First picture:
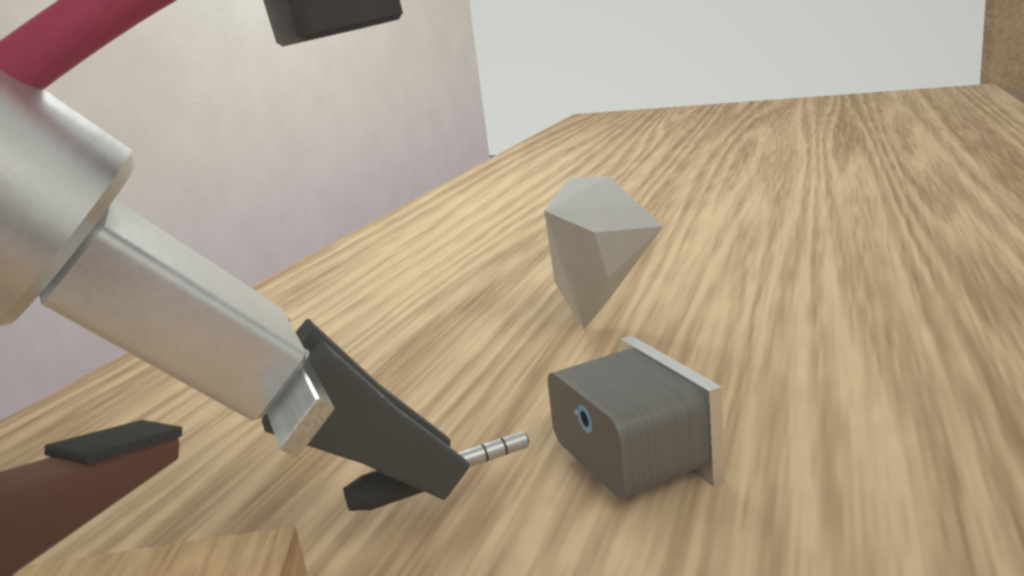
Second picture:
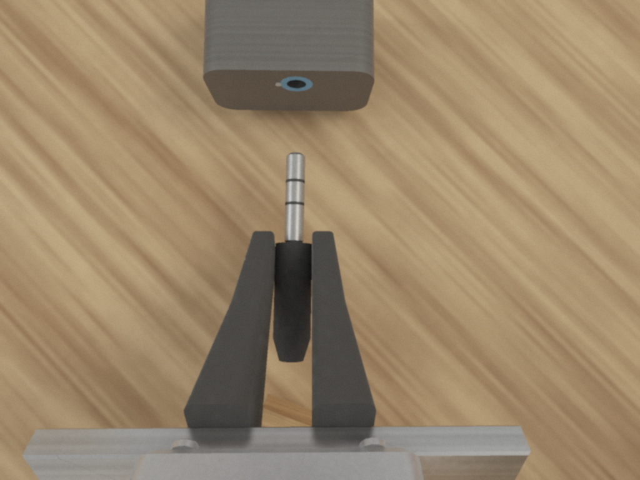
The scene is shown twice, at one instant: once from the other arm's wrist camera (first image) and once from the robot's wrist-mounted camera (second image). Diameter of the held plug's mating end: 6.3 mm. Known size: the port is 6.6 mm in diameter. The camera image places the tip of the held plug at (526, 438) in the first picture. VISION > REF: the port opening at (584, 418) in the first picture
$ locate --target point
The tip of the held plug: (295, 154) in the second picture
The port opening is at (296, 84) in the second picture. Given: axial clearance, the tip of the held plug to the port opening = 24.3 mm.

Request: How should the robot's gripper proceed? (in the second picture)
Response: It's lined up and straight, so slide it straight in.
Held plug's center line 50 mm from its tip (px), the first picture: (395, 482)
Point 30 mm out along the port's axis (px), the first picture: (512, 443)
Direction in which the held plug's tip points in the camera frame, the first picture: [0.91, -0.23, 0.35]
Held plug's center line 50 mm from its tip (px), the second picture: (292, 305)
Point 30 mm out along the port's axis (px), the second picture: (295, 171)
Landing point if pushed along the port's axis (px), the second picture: (296, 84)
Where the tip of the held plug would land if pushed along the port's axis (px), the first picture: (584, 418)
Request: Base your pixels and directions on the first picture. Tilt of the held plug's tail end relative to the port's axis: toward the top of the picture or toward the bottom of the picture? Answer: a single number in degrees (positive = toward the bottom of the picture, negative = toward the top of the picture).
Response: -0.4
